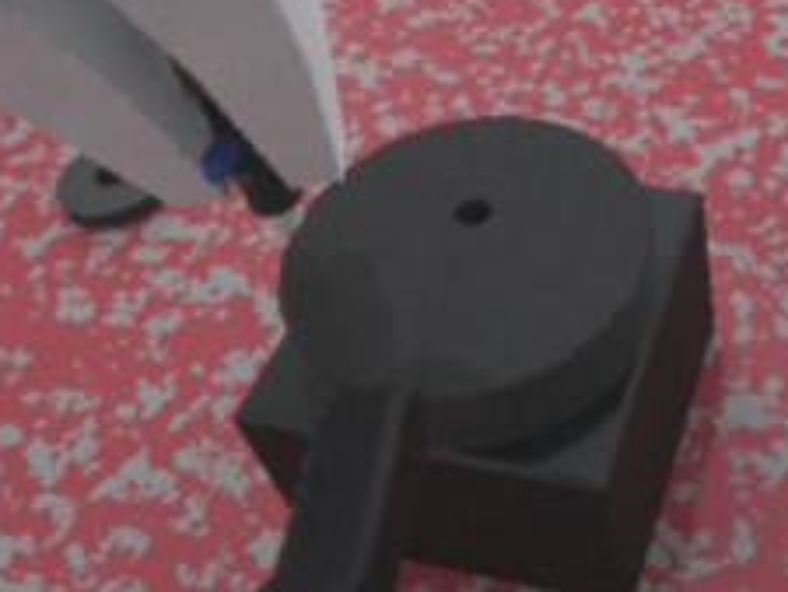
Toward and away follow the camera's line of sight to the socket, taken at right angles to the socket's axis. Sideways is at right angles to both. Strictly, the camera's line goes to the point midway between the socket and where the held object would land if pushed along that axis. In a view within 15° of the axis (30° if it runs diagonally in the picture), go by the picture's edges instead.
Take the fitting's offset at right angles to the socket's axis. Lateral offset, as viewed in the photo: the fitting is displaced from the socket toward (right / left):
Left

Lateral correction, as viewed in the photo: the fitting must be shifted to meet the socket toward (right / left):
Right

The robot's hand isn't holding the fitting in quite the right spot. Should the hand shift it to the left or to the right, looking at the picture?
It should shift it to the right.
